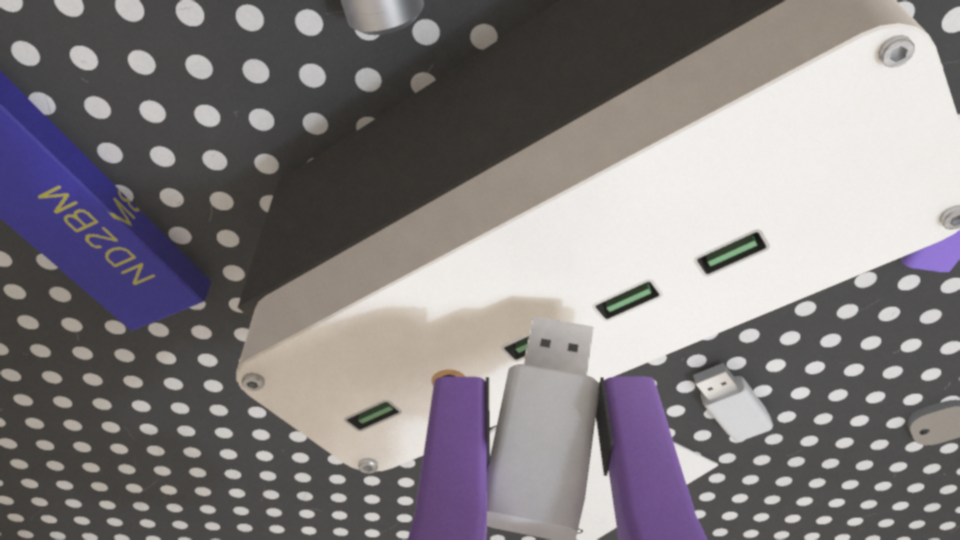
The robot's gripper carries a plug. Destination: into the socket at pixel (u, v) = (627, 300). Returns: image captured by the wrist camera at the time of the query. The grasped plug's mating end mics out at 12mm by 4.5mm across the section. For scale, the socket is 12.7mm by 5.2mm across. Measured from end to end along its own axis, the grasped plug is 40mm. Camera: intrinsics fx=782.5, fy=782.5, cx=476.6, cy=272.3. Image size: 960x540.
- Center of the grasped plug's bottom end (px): (562,326)
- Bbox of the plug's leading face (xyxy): [532, 315, 594, 337]
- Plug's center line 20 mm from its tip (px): (547,418)
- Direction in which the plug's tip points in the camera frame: [0.20, -0.79, 0.58]
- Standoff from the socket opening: 8.4 mm
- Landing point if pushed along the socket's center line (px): (559,297)

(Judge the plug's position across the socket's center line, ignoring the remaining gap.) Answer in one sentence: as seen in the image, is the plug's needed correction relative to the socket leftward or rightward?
Its needed correction is rightward.

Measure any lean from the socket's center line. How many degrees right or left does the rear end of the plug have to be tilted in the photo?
14° right.

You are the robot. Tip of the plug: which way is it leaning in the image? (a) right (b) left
a

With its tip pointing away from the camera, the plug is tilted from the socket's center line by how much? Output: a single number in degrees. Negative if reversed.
-9

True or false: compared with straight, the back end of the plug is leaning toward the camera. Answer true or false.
false

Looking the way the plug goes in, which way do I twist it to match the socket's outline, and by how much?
Counterclockwise, 35°

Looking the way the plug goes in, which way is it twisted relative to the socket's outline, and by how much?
Clockwise, 35°

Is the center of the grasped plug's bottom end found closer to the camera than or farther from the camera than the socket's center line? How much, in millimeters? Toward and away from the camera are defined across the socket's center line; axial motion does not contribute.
3.9 mm closer

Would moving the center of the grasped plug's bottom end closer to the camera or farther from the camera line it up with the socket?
Farther

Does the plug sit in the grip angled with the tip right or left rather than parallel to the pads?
Right
